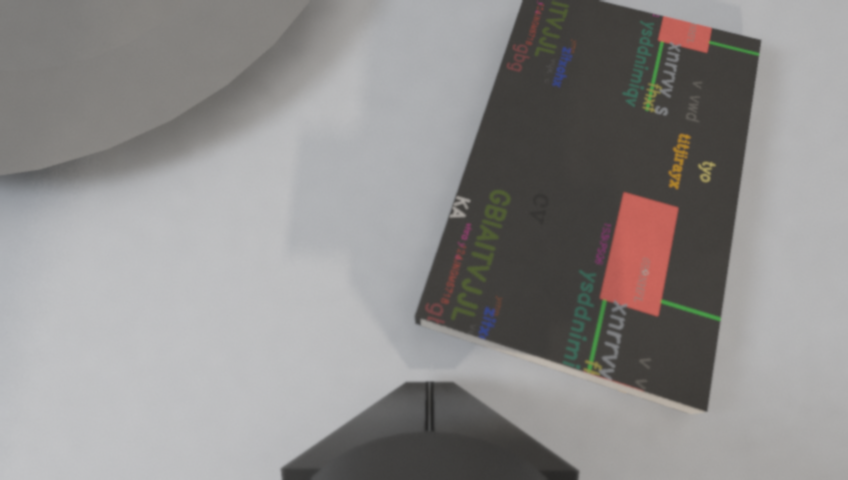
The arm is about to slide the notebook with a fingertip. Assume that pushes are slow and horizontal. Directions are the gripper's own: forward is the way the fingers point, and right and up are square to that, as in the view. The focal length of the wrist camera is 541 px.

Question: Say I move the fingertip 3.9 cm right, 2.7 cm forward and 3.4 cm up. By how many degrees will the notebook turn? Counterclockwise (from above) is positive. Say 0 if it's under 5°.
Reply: 0

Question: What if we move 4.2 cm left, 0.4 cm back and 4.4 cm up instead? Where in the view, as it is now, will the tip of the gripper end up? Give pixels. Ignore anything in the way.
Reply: (274, 252)

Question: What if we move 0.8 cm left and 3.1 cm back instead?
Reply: (398, 458)
